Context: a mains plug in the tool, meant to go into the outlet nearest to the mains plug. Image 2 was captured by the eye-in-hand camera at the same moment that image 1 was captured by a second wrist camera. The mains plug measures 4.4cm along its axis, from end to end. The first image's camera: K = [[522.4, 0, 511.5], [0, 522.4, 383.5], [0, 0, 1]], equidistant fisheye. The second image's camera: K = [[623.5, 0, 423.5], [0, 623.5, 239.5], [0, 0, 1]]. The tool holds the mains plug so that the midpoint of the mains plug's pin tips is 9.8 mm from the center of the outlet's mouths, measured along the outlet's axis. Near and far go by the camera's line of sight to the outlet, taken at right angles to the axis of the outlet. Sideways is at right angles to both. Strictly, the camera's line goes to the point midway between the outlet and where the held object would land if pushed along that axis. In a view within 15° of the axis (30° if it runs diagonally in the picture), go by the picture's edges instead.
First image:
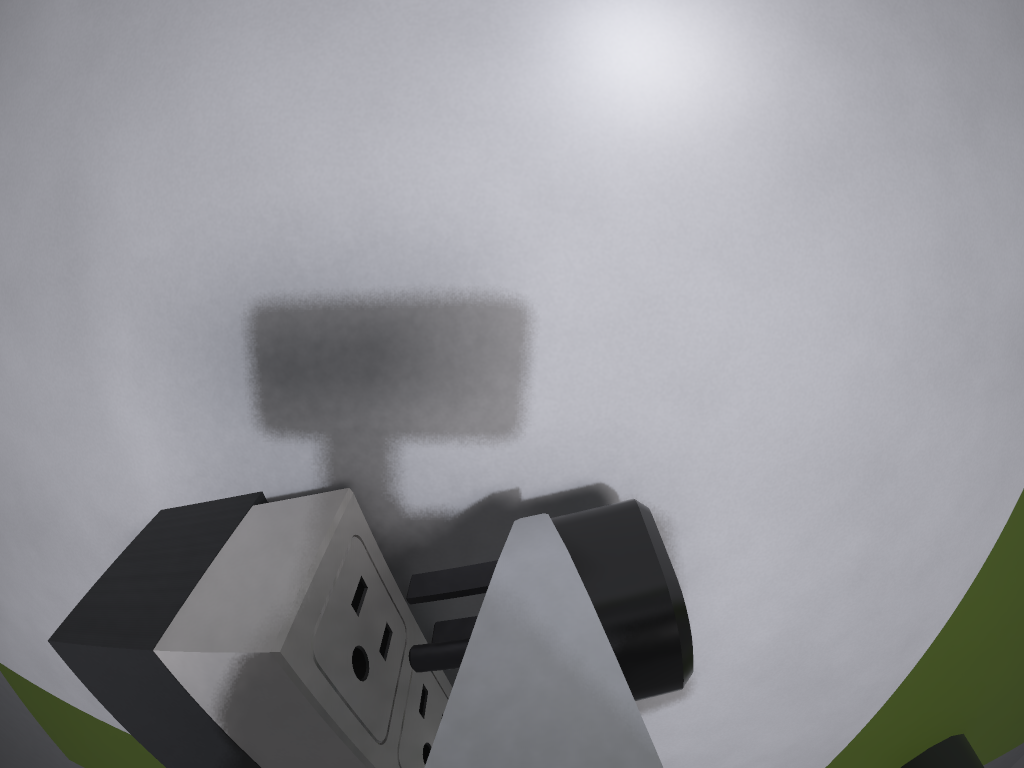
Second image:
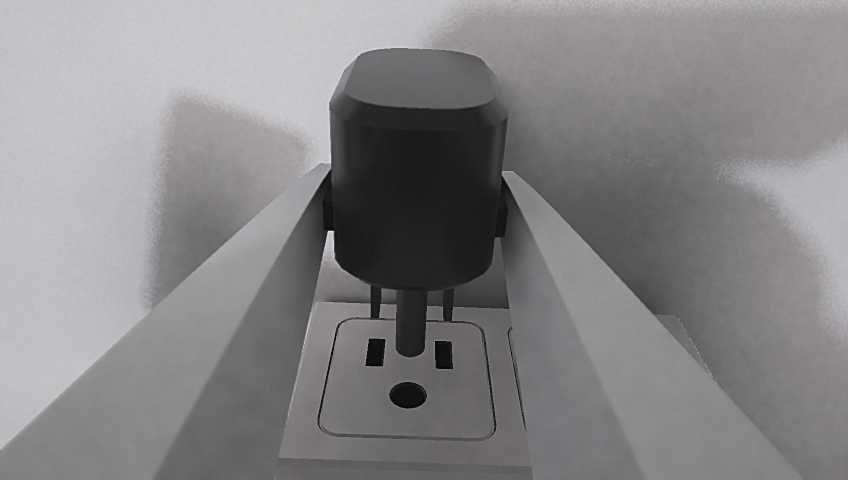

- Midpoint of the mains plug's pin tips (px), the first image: [417, 634]
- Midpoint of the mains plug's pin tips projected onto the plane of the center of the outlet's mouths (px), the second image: [409, 371]
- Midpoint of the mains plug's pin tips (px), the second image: [410, 328]
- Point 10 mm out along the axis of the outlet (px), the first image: [418, 634]
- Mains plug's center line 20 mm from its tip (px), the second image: [414, 225]
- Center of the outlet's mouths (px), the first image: [367, 639]
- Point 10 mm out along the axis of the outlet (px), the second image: [410, 327]
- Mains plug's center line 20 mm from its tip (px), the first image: [529, 617]
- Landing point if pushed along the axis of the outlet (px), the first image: [367, 639]
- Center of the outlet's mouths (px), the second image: [409, 371]
